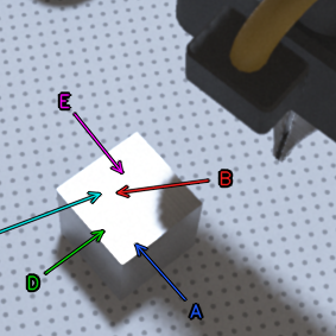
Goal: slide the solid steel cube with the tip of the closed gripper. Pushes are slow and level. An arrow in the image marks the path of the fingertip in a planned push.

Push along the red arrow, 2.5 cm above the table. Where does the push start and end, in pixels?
From (208, 180) to (118, 192)

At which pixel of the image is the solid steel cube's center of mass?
(128, 218)

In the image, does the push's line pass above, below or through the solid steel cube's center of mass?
Above it

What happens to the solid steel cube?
It slides, and turns counterclockwise by about 30° (seen from above).
